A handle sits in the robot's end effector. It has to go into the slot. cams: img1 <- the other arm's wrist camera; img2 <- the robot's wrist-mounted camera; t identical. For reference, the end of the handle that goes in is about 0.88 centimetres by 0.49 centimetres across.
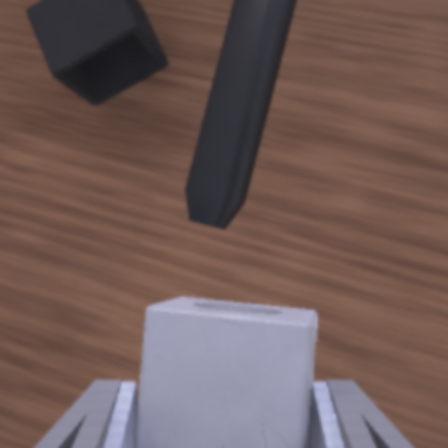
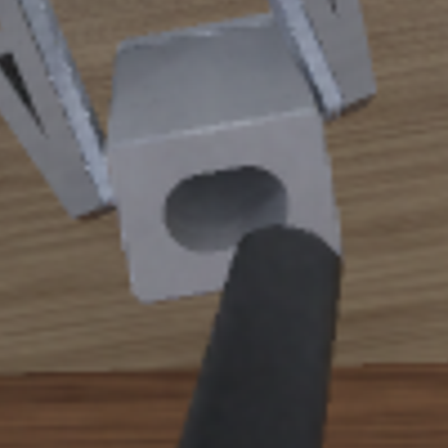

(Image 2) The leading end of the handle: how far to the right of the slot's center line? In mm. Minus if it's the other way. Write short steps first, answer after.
Leading end at (291, 243), slot at (226, 209)
Gap along the axis ≈ 10.3 mm
Pushed straight in, it lands at (281, 202)
Its miss has a component of 55.1 px to the right
Scale that way ≈ 11.08 px/mm
Offset = 55.1 / 11.08 = 5.0 mm
Answer: 5.0
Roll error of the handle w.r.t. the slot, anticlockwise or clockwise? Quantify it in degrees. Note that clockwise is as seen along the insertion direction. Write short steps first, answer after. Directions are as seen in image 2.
Across its leading end, its midline runs from (261, 236) to (322, 250)
Matched to the slot, that would run from (261, 246) to (322, 240)
So it's rolled about 20° clockwise
Answer: Clockwise, 20°
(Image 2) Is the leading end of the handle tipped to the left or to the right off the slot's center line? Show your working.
Leading end at (291, 243)
30 mm back along its center line: (255, 426)
If it were straight, that would be at (336, 415)
The difference has a component of 82.1 px to the left
At about 15.82 px/mm, that's 82.1 / 15.82 = 5.2 mm
Its back end leans asin(5.2 / 30) = 10° that way, so its leading end points to the right
Answer: Right
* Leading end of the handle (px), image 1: (206, 225)
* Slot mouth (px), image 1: (237, 308)
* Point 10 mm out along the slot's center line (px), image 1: (243, 230)
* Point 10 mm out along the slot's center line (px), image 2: (232, 250)
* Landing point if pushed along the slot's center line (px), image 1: (200, 304)
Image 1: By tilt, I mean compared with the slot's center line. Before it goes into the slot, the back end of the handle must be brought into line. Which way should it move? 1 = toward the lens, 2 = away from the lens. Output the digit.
2
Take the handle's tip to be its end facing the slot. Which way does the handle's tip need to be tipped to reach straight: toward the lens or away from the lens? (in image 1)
Toward the lens, by 2°.
